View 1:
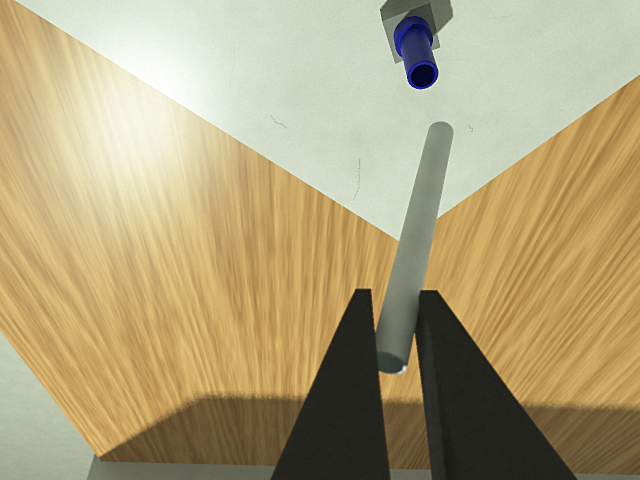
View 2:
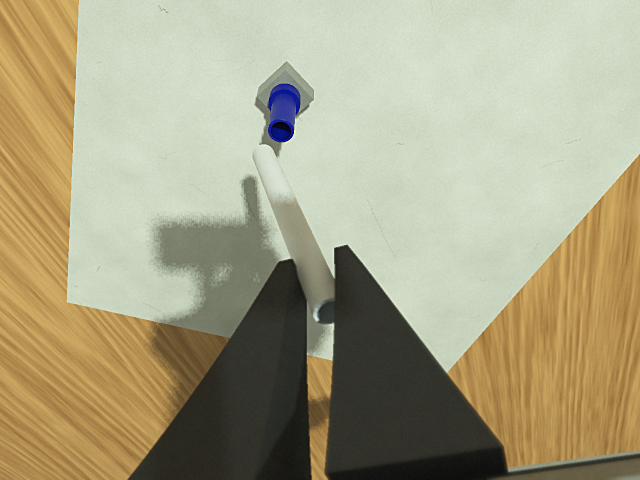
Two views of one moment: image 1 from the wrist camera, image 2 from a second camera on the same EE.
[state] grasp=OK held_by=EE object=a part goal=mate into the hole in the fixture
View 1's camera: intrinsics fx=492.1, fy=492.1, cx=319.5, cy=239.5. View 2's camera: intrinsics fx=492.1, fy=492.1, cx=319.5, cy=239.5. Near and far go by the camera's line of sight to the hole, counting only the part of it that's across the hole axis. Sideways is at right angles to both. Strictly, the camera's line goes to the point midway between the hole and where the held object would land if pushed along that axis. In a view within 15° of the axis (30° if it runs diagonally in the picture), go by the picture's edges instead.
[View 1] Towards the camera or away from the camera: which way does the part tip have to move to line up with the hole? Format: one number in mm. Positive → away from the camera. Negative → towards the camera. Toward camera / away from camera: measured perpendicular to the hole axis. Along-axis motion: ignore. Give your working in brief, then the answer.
View 1: tip at [440, 132], hole at [422, 75]
View 2: tip at [263, 154], hole at [280, 131]
Let g be the gap along the axis, d the offset away from view 1's camera, and s the offset to the right in view 1
s ≈ 0.8 mm
In view 1 it looks 20.9 mm out along the axis: 0.5 g + 0.86 d = 20.9
In view 2 it looks 10.5 mm out along the axis: 0.47 g - 0.55 d + 0.69 s = 10.5
Solving: g = 29.5 mm, d = 7.1 mm
=> -7.1
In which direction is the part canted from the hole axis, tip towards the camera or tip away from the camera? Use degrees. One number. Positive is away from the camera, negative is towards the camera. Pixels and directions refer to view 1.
7
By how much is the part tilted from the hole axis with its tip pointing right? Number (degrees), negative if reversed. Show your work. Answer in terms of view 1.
Tip at [440, 132]
50 mm back along its center line: [419, 225]
If it were straight, that would be at [468, 231]
The difference has a component of 44.8 px left
At about 3.5 px/mm, that's 44.8 / 3.5 = 12.8 mm
Its tail end leans asin(12.8 / 50) = 15° that way, so its tip points right
=> 15
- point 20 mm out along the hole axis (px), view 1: [430, 103]
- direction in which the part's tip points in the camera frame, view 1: [0.29, -0.69, 0.66]
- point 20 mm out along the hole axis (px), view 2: [278, 153]
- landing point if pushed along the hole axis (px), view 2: [268, 122]
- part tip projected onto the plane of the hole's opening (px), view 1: [429, 90]
